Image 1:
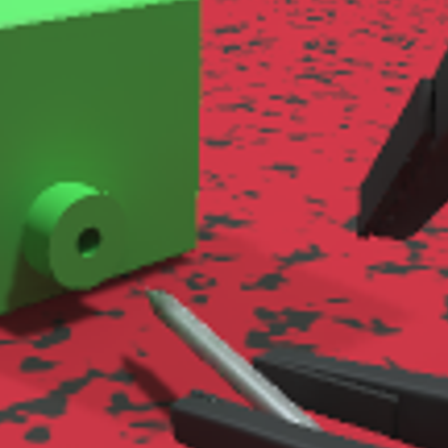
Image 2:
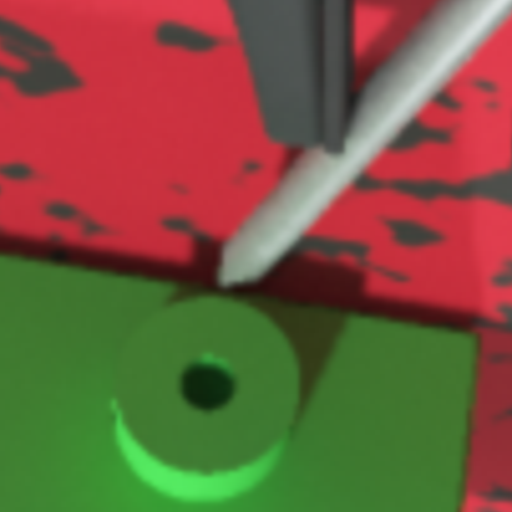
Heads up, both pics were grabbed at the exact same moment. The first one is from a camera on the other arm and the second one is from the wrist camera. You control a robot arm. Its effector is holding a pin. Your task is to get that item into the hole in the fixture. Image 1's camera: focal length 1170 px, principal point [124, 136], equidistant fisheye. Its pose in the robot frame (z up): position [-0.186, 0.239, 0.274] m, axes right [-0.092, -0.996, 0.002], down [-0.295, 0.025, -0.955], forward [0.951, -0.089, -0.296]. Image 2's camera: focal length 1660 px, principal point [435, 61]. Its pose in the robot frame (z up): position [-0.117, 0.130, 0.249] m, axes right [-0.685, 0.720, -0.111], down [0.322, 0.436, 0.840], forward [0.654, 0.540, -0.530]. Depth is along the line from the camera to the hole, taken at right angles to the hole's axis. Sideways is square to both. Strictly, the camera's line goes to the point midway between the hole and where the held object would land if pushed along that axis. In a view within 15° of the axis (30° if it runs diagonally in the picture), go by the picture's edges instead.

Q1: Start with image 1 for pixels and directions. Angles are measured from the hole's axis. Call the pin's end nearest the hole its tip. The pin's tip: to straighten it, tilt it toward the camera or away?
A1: Toward, by 13°.
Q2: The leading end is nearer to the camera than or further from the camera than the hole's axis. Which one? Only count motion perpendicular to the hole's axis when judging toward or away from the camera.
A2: further
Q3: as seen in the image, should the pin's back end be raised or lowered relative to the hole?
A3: it should be raised.
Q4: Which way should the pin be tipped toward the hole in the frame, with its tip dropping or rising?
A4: dropping
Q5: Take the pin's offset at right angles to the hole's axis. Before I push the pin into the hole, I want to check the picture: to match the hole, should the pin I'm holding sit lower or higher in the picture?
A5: higher
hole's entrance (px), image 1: [89, 241]
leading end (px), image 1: [147, 290]
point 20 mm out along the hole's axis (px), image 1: [154, 272]
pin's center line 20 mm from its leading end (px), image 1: [194, 334]
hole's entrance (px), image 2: [208, 383]
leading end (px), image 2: [223, 280]
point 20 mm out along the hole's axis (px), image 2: [215, 312]
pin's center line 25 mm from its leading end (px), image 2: [312, 183]
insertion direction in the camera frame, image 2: [-0.15, 0.51, 0.84]
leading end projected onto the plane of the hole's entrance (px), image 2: [216, 346]
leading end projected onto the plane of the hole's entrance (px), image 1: [88, 261]
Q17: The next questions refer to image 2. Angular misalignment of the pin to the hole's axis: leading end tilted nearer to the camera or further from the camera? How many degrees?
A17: further, 1°
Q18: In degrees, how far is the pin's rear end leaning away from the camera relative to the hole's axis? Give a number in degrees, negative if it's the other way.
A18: -1
